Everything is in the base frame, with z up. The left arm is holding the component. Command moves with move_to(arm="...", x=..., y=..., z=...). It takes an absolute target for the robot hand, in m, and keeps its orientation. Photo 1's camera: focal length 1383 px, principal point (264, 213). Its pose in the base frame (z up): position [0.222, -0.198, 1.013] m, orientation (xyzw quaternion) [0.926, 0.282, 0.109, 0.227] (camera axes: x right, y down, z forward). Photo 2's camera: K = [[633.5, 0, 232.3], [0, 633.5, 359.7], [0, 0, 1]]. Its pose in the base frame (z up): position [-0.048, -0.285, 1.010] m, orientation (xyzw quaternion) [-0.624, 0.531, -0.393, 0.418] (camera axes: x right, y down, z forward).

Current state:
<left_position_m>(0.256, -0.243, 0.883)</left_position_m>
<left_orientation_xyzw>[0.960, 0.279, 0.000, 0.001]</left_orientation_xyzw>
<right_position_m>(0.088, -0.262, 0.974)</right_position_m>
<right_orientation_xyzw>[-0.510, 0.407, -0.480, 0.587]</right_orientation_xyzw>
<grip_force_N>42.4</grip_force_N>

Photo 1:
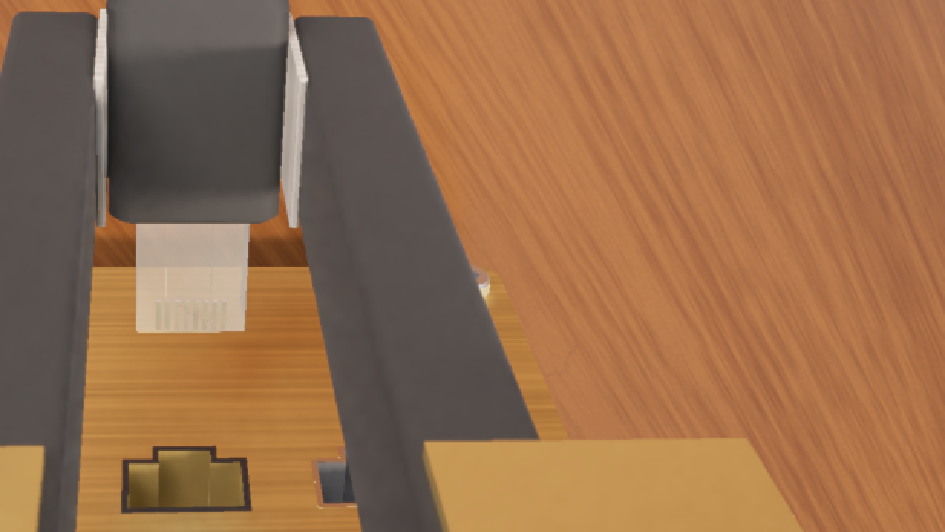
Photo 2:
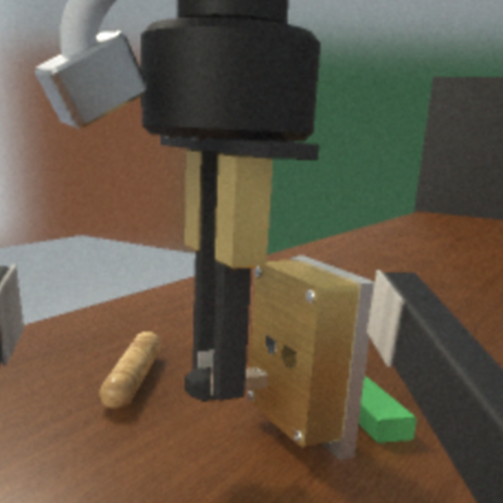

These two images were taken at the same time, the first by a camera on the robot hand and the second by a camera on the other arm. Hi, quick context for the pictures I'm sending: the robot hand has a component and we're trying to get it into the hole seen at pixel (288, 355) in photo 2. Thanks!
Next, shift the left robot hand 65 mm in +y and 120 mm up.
move_to(arm="left", x=0.256, y=-0.178, z=1.003)
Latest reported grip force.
42.4 N
